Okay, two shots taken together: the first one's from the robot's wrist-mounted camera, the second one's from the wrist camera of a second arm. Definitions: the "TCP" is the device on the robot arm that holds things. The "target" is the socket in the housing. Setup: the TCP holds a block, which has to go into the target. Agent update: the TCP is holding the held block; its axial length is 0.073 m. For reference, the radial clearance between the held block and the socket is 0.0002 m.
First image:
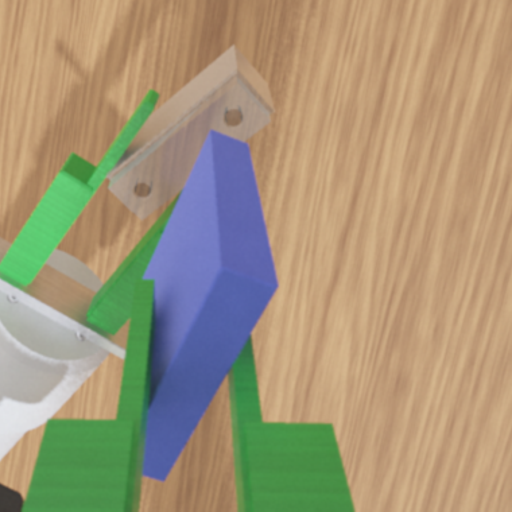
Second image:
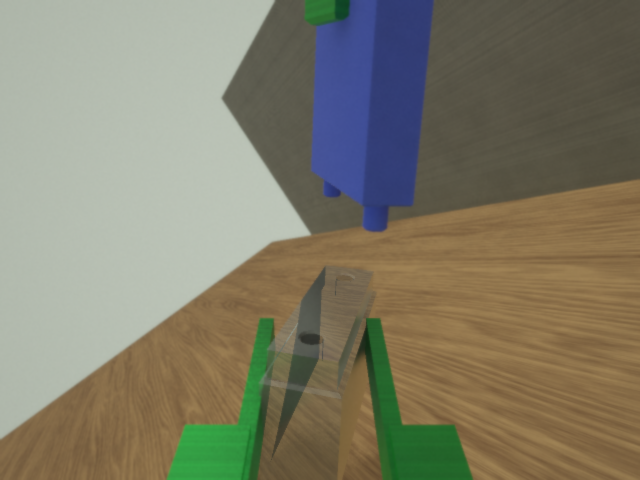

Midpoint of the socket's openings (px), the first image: (186, 156)
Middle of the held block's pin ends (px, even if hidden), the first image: (190, 206)
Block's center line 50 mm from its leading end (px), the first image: (190, 311)
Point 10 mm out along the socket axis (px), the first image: (185, 169)
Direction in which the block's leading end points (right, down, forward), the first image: [0.03, -0.45, 0.89]
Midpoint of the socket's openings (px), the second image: (330, 302)
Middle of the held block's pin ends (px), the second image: (349, 210)
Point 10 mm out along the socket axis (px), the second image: (332, 270)
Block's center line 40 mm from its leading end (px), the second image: (359, 50)
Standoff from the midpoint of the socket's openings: 28.4 mm
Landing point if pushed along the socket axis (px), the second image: (344, 305)
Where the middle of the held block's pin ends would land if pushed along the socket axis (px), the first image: (193, 166)

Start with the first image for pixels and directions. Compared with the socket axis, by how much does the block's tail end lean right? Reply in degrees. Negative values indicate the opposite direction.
1

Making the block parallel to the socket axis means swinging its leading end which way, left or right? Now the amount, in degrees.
Right, 1°

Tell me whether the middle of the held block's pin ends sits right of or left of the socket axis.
Right

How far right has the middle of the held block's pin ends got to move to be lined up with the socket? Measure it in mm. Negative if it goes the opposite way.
-2.5

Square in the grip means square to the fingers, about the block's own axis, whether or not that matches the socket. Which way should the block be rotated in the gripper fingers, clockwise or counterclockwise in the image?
Counterclockwise

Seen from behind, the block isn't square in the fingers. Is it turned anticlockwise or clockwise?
clockwise

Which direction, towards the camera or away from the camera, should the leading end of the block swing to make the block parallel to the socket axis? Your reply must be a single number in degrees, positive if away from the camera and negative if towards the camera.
-1

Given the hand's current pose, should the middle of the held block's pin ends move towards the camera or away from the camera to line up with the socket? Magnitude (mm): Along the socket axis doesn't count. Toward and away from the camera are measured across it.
Towards, 3.5 mm

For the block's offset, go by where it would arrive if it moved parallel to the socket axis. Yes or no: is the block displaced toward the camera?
No

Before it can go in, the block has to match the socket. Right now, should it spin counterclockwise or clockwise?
clockwise

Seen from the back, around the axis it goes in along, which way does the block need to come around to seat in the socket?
Clockwise
